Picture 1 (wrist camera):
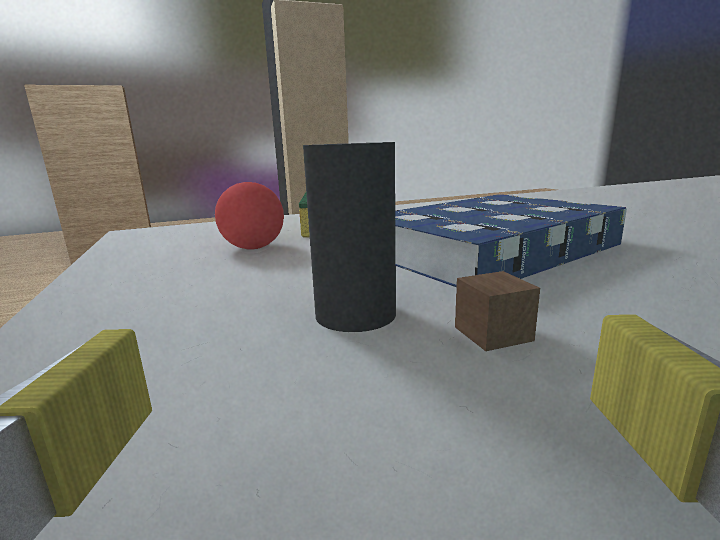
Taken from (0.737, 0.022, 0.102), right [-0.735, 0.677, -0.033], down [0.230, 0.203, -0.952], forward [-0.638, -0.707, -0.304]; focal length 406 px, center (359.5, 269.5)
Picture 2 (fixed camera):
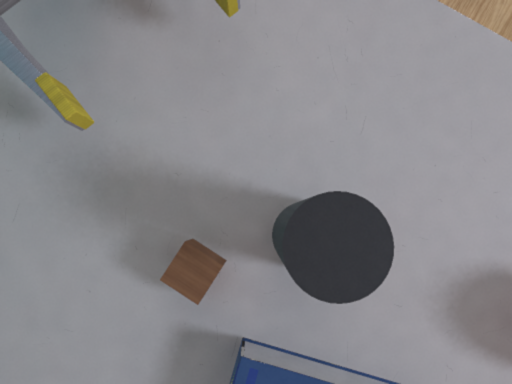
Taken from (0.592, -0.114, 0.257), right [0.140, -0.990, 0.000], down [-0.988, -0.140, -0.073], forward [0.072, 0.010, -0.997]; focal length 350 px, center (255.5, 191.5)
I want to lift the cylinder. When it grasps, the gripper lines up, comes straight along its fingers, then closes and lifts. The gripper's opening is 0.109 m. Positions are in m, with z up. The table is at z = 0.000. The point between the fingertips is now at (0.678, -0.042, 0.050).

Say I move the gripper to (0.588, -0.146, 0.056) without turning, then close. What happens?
It's held firmly, and lifts cleanly.

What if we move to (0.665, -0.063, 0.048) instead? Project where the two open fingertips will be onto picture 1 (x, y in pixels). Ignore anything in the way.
(169, 335) and (532, 325)
